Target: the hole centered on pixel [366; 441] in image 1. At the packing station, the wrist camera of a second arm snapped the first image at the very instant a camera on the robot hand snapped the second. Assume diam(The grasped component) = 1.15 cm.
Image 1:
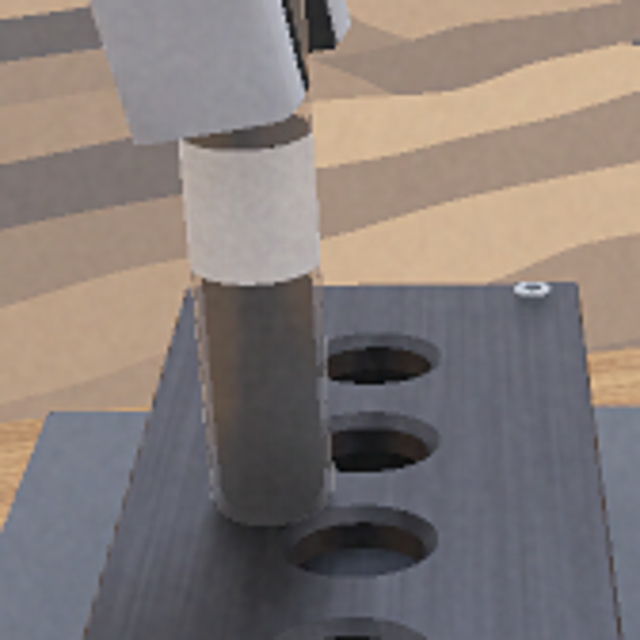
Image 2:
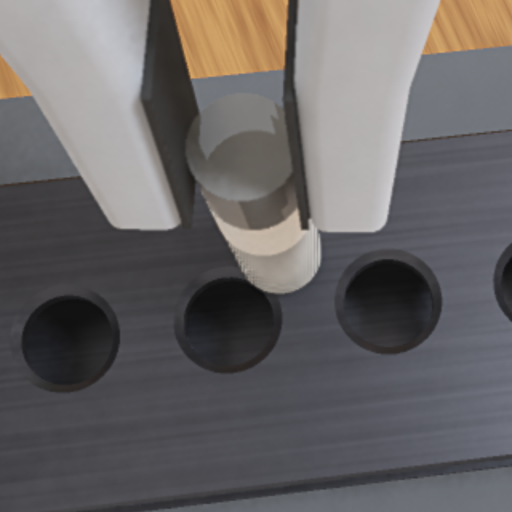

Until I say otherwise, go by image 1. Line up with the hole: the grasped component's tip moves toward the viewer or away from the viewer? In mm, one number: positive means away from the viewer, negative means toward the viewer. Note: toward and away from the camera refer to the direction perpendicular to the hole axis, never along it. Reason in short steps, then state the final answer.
Tip at [273, 500], hole at [366, 441]
Gap along the axis ≈ 0.3 mm
Pushed straight in, it lands at [273, 503]
Its miss has a component of 57.7 px toward the viewer
Scale that way ≈ 4.33 px/mm
Offset = 57.7 / 4.33 = 13.3 mm
Final answer: 13.3
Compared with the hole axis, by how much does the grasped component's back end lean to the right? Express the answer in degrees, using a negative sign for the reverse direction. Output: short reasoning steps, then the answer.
Tip at [273, 500]
30 mm back along its center line: [250, 193]
If it were straight, that would be at [253, 191]
The difference has a component of 3.3 px to the left
At about 11.49 px/mm, that's 3.3 / 11.49 = 0.3 mm
Its back end leans asin(0.3 / 30) = 1° that way, so its tip points to the right
Final answer: -1
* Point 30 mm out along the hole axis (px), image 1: [354, 145]
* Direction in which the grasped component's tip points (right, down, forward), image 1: [0.01, 0.86, 0.52]
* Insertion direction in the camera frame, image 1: [0.01, 0.87, 0.50]
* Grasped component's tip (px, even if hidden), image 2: [280, 254]
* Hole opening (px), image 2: [388, 301]
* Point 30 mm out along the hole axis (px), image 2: [393, 251]
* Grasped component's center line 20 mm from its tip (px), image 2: [267, 216]
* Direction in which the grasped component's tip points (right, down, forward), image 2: [-0.01, 0.22, 0.98]
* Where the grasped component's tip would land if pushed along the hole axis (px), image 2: [280, 254]
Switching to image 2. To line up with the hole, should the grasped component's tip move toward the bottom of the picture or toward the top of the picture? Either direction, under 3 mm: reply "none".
Down
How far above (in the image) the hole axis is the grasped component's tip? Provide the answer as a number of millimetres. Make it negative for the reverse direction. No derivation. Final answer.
6.5
